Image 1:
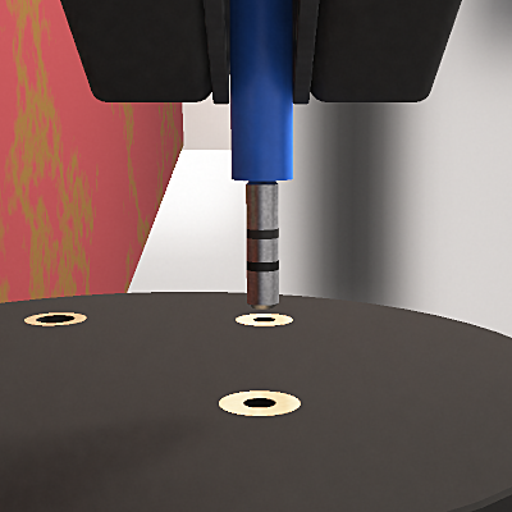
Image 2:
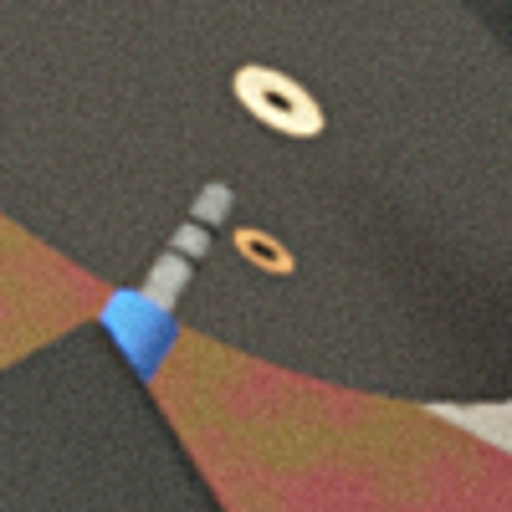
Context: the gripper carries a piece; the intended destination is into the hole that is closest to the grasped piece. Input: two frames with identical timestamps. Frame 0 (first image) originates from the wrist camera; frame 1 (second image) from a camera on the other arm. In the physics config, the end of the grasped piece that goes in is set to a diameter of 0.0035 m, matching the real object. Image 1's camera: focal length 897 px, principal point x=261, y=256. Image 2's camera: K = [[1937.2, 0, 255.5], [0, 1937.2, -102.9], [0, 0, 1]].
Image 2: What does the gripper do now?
It's lined up and straight, so guide it straight in.
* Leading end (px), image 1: x=262, y=307
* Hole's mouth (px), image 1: x=259, y=403
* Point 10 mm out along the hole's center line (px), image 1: x=259, y=315
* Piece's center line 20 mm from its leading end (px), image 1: x=261, y=122
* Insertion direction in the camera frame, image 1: [0.00, 0.99, 0.14]
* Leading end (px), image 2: x=225, y=191
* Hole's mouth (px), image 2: x=278, y=101
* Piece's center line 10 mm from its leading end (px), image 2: x=170, y=277
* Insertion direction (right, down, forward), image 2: [0.49, -0.70, 0.52]
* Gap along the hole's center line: 11 mm
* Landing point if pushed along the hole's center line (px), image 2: x=282, y=101
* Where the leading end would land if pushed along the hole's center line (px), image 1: x=262, y=404
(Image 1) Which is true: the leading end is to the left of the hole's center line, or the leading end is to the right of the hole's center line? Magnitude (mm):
0 mm
